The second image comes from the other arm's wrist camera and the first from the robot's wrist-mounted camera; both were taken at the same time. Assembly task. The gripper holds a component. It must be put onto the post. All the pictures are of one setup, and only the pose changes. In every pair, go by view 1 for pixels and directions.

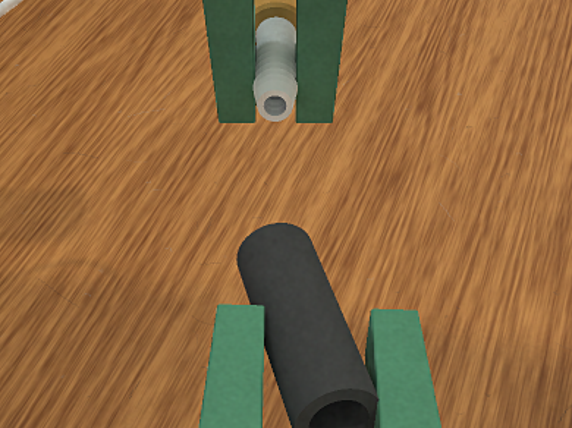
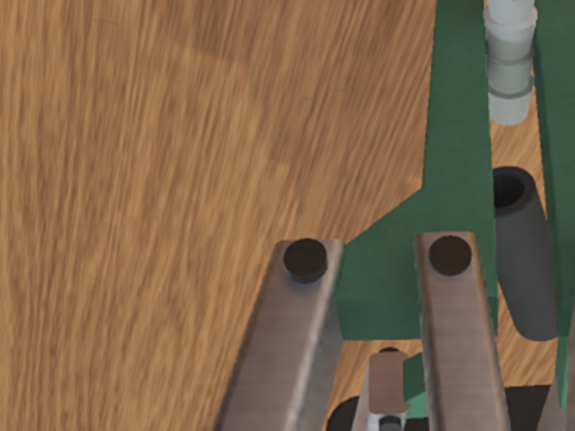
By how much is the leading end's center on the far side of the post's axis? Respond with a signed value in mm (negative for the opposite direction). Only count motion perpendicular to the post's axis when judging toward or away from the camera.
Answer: 9

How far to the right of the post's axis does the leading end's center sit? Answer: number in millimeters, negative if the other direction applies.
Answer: 0

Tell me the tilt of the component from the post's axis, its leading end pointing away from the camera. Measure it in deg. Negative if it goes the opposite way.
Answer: 0

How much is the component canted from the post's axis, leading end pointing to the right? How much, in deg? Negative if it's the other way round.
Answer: -14
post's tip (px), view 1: (275, 105)

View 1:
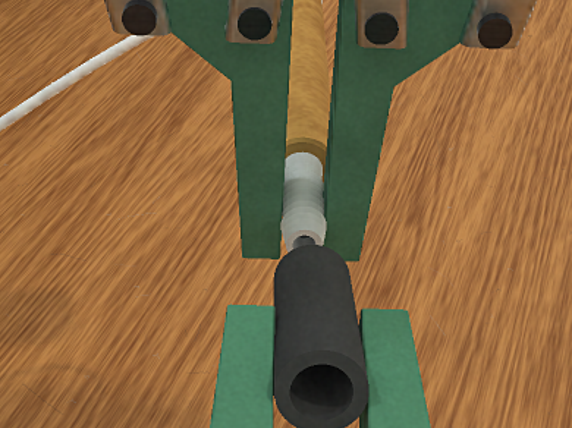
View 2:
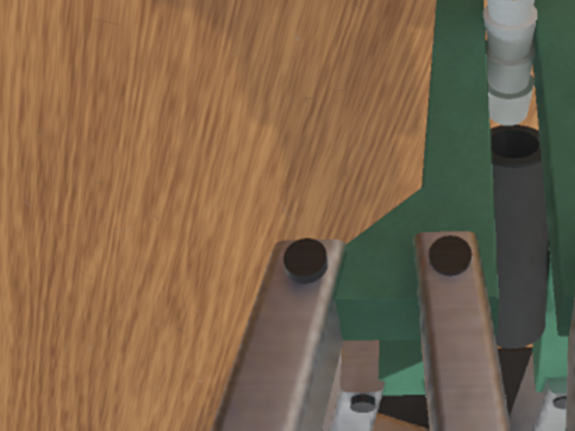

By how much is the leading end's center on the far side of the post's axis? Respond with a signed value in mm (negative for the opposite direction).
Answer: 1

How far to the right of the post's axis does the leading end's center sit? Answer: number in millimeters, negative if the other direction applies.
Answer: 1

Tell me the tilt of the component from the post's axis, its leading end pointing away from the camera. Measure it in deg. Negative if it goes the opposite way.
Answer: 11

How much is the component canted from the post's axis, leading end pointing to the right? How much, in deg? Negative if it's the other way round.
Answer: -1
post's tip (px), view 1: (304, 245)
